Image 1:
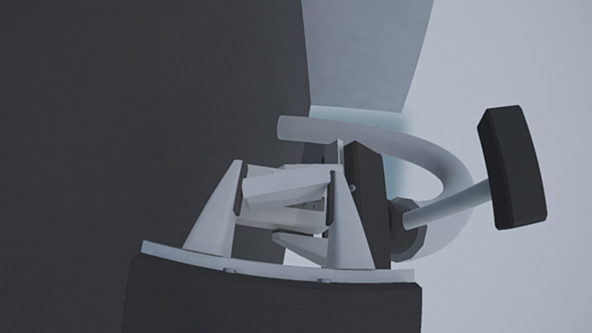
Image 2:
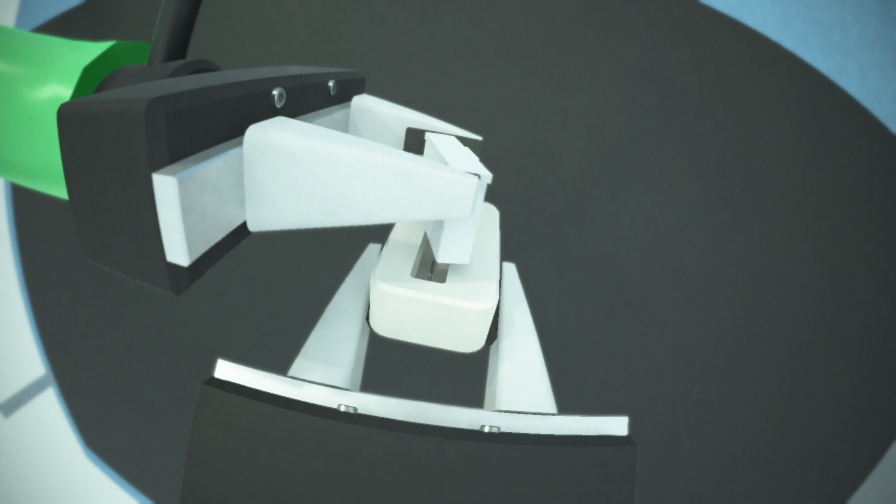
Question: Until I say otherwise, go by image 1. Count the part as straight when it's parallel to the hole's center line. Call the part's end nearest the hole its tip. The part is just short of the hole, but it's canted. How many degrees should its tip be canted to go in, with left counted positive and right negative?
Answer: +5°
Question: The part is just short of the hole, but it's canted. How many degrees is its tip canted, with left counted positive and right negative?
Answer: -5°
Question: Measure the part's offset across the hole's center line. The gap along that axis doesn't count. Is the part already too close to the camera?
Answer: Yes
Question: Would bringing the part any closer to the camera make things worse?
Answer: Yes
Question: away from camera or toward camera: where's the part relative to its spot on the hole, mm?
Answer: toward camera, 1.2 mm
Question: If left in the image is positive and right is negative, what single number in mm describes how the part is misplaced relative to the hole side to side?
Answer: +2.5 mm
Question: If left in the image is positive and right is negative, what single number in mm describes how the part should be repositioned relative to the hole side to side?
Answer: -2.5 mm
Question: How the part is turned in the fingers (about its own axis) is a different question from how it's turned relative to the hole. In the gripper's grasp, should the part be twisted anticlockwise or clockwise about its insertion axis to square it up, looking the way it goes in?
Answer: Clockwise
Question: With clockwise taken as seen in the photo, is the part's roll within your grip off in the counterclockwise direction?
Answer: Yes
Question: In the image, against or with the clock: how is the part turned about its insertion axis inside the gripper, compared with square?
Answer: against the clock
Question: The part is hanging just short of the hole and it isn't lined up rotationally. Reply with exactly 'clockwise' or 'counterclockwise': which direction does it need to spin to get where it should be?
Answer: clockwise
